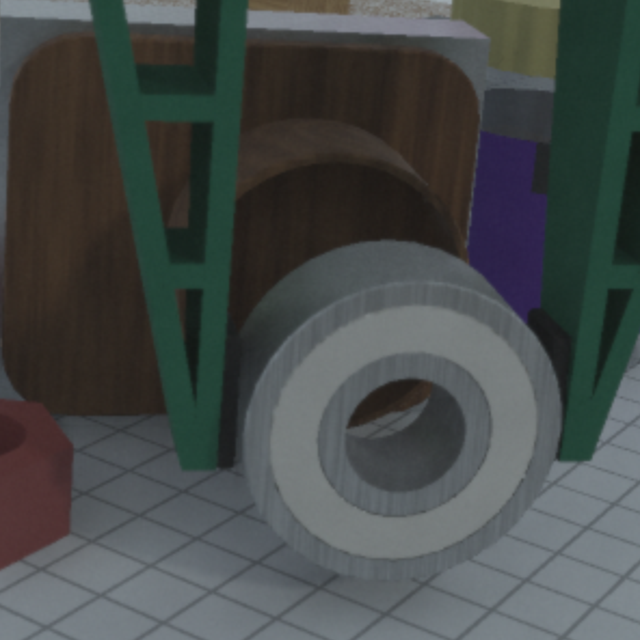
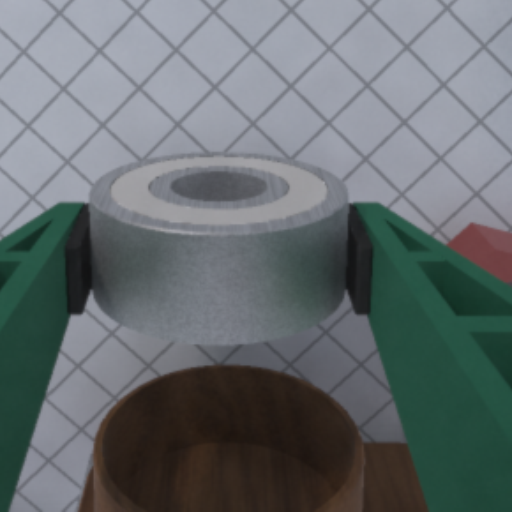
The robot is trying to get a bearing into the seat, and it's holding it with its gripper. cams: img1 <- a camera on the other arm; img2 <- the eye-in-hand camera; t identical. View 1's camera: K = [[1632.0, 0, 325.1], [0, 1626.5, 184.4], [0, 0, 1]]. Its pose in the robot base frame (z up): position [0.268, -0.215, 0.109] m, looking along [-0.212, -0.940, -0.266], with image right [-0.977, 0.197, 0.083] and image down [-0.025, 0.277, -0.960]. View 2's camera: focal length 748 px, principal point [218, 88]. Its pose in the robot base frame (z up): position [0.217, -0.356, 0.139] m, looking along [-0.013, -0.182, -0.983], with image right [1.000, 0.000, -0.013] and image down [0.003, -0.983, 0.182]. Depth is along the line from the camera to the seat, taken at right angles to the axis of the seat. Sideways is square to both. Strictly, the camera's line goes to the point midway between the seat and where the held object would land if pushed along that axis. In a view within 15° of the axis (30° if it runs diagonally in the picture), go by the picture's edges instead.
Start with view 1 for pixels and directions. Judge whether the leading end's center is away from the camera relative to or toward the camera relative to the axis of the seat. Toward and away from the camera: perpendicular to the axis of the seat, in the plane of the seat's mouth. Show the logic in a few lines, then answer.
View 1: leading end at [376, 385], seat at [327, 296]
View 2: leading end at [218, 280], seat at [228, 435]
Let g be the gap along the axis, d the offset away from view 1's camera, and s the offset to the right in view 1
s ≈ -0.3 mm
In view 1 it looks 13.3 mm out along the axis: 0.39 g + 0.92 d = 13.3
In view 2 it looks 22.7 mm out along the axis: 0.82 g + 0.49 d - 0.32 s = 22.7
Solving: g = 25.3 mm, d = 3.7 mm
Answer: Away
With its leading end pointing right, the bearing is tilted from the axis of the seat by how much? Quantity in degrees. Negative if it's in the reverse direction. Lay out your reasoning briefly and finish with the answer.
Leading end at [376, 385]
10 mm back along its center line: [394, 416]
If it were straight, that would be at [394, 416]
The difference has a component of 0.0 px right
At about 7.94 px/mm, that's 0.0 / 7.94 = 0.0 mm
Its rear end leans asin(0.0 / 10) = 0° that way
Answer: 0
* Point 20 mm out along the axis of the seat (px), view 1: [357, 347]
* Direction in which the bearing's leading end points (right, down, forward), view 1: [-0.20, -0.28, 0.94]
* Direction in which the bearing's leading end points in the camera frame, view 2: [0.00, 0.98, 0.18]
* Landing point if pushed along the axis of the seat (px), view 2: [218, 424]
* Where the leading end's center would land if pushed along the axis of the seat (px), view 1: [336, 316]
